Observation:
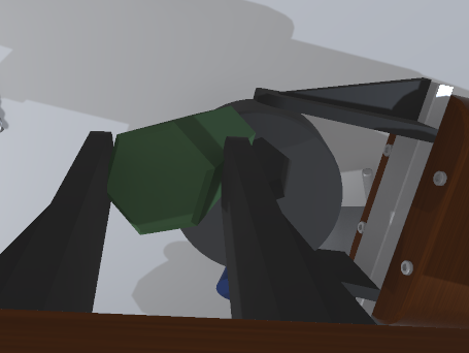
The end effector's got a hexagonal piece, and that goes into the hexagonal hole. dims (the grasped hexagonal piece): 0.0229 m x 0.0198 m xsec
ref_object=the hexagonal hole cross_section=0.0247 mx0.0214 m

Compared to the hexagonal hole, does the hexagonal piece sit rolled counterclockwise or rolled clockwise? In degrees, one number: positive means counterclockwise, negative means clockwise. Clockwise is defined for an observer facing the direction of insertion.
-8

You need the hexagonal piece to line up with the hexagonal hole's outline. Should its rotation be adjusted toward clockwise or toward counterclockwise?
It should be adjusted toward counterclockwise.

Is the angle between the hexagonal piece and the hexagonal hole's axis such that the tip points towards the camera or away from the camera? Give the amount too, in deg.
away, 7°

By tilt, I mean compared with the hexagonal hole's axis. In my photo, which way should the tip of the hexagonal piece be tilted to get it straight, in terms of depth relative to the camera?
Toward the camera

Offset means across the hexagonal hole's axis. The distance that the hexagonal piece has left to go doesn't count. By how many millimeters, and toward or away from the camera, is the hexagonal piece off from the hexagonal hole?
11 mm toward the camera.

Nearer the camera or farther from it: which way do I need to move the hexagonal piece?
Farther from it.

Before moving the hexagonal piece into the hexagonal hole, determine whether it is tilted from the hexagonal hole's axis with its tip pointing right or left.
right

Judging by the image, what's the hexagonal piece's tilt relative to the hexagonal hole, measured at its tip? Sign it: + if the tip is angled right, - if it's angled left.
7°
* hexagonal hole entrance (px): (255, 173)
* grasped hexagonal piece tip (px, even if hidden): (220, 139)
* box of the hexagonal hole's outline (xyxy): [220, 138, 291, 207]
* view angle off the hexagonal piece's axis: 11°
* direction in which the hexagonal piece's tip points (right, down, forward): [0.27, -0.11, 0.96]
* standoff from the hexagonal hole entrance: 2 mm
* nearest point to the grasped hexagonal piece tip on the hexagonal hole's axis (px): (255, 175)
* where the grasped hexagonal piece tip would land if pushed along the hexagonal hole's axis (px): (221, 138)
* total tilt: 10°
